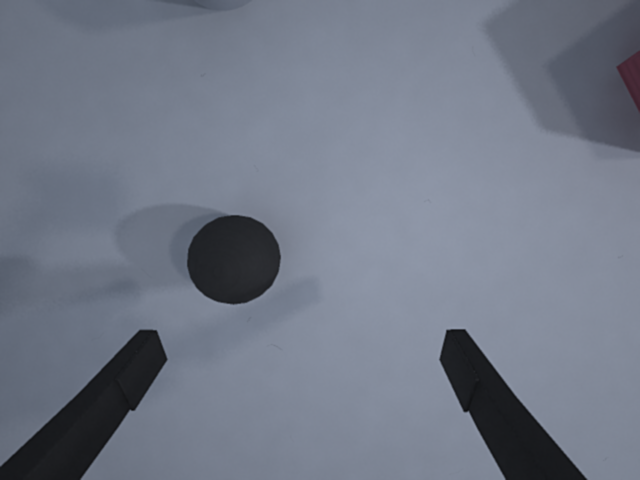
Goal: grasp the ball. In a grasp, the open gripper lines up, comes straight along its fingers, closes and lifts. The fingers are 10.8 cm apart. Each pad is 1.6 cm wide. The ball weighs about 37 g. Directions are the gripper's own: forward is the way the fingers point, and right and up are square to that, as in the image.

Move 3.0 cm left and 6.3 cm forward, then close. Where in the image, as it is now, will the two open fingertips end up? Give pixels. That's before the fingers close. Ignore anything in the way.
[172, 263] and [349, 262]

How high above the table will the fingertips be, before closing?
1.2 cm

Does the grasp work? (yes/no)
yes

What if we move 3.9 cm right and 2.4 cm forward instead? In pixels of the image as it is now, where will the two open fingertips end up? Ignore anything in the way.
[273, 304] and [507, 303]

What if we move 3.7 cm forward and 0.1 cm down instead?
[203, 290] and [412, 289]

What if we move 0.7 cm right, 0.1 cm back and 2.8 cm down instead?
[196, 393] and [448, 394]

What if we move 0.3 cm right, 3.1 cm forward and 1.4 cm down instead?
[209, 317] and [418, 317]

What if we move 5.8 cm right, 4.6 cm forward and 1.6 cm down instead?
[315, 302] and [509, 301]

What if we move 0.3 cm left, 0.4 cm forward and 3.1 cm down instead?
[180, 387] and [419, 387]
